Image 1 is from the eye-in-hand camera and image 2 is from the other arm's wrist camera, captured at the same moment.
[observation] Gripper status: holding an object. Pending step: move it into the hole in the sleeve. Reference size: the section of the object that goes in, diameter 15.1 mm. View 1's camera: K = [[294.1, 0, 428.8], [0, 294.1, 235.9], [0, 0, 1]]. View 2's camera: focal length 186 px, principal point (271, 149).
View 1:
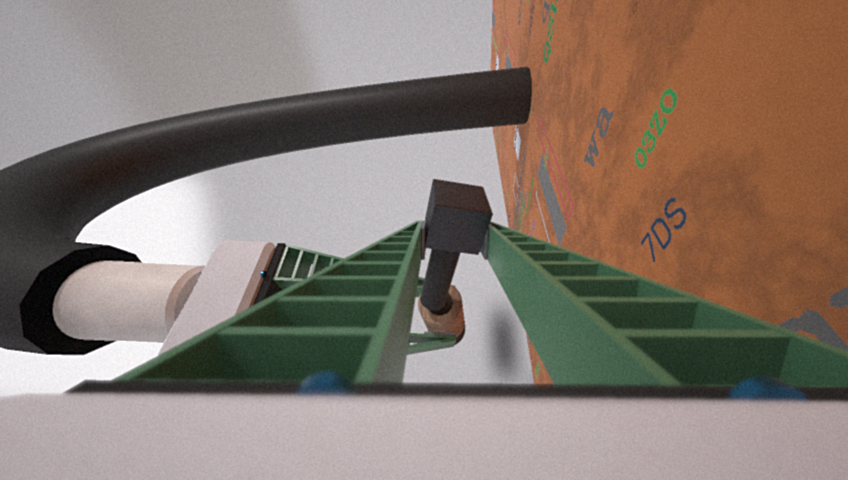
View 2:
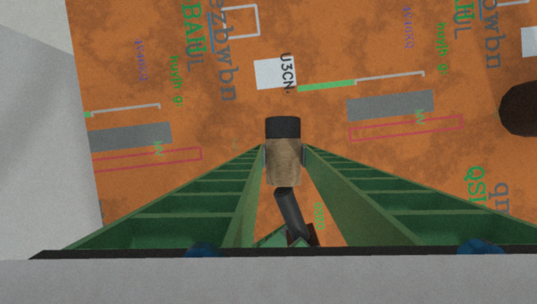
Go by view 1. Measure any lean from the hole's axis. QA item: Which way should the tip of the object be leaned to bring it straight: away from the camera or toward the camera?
The tip should be leaned 14° away from the camera.
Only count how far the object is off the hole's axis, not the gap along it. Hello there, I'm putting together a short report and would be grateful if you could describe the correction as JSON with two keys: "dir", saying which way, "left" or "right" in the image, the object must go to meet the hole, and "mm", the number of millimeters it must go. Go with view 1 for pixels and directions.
{"dir": "right", "mm": 4.4}
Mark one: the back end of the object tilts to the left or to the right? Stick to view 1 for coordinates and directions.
right
